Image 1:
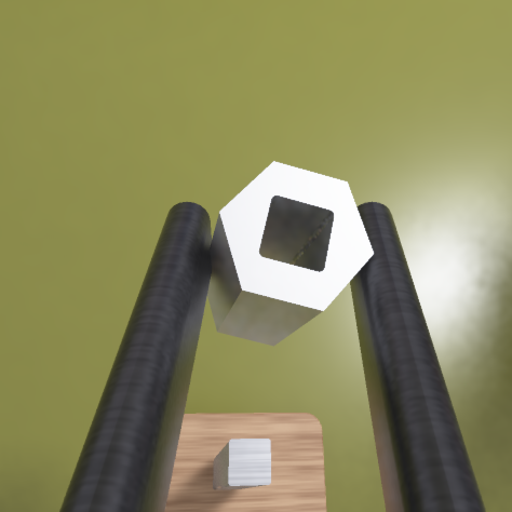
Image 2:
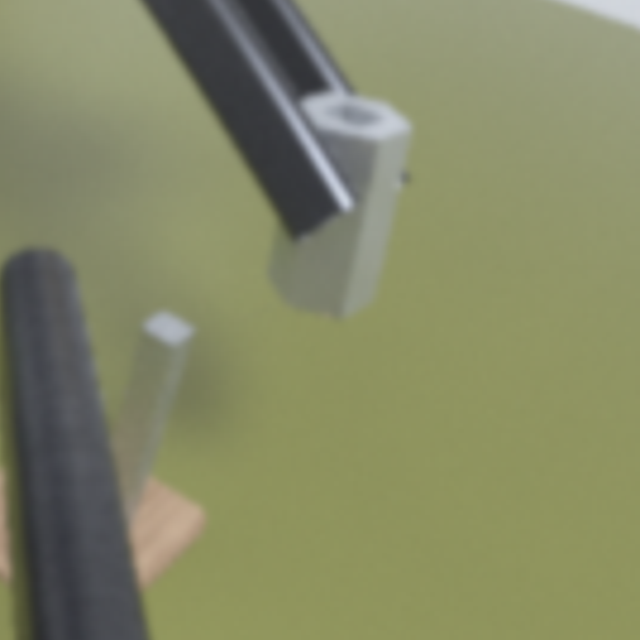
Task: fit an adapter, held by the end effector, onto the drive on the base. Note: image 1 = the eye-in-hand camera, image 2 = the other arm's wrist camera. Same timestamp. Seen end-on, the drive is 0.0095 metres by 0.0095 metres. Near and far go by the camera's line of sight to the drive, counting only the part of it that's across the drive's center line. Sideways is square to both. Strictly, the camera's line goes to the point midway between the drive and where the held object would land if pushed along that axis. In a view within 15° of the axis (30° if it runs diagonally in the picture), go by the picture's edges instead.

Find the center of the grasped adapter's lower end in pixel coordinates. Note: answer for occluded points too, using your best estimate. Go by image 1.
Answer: [256, 290]
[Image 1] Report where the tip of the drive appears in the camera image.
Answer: [250, 461]
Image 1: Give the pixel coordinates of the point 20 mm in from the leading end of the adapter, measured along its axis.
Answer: [273, 266]
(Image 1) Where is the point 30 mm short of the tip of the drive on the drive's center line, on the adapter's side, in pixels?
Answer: [267, 452]
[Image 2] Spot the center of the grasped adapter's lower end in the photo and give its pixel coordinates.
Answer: [319, 289]
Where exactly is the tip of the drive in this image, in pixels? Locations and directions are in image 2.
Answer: [168, 328]
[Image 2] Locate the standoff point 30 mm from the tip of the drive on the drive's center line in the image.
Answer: [198, 217]
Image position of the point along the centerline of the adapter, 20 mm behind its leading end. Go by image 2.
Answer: [336, 204]
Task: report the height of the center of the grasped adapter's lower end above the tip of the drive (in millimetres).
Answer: 26.6
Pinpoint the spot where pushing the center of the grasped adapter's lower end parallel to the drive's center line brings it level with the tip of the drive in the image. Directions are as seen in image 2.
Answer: [284, 388]
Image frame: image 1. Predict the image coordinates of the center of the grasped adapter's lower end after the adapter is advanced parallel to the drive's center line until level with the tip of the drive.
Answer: [244, 324]
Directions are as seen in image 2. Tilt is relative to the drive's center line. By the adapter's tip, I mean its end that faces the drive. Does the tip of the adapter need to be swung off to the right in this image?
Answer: No.
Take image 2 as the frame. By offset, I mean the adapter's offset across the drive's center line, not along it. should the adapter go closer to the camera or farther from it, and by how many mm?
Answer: farther from the camera, 8.9 mm
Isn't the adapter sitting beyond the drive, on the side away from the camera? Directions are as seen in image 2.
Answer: No
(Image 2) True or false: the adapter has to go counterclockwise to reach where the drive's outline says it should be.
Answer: True.
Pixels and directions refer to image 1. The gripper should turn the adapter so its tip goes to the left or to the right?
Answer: So the tip goes to the right.
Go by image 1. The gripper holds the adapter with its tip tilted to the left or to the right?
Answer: The tip is tilted to the left.
